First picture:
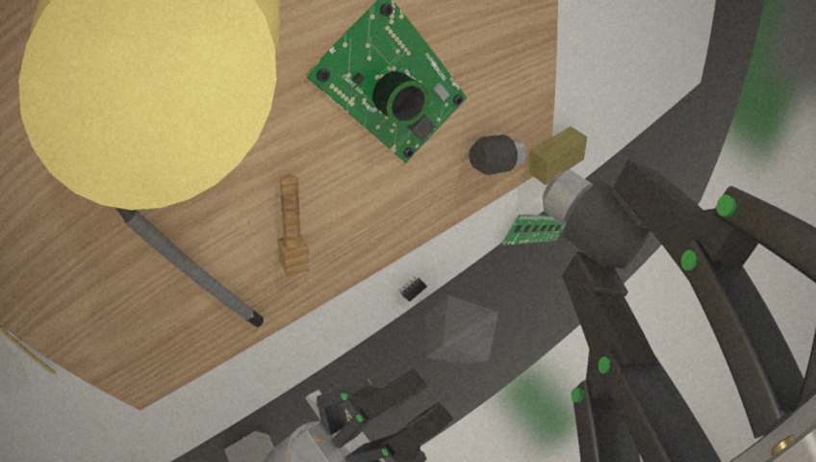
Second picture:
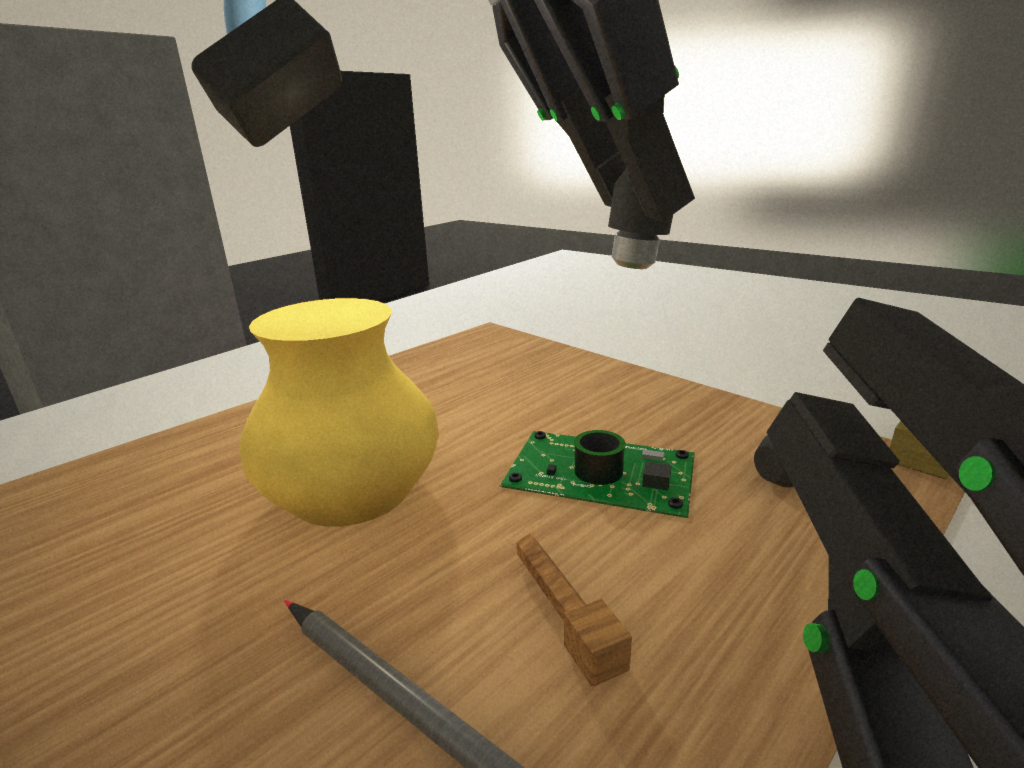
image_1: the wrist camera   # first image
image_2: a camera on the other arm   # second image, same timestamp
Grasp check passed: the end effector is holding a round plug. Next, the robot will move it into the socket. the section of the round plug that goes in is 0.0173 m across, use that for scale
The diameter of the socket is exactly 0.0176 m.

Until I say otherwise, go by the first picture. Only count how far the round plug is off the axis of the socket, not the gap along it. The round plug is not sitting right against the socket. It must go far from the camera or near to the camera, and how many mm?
Near to the camera, by 10.5 mm.

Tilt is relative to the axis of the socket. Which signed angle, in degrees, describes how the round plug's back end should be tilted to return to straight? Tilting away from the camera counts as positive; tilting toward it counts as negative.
-7.2°

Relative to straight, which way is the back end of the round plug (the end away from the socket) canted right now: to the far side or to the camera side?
Far side

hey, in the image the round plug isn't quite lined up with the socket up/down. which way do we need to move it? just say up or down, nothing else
down

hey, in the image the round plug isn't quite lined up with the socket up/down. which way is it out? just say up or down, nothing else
up
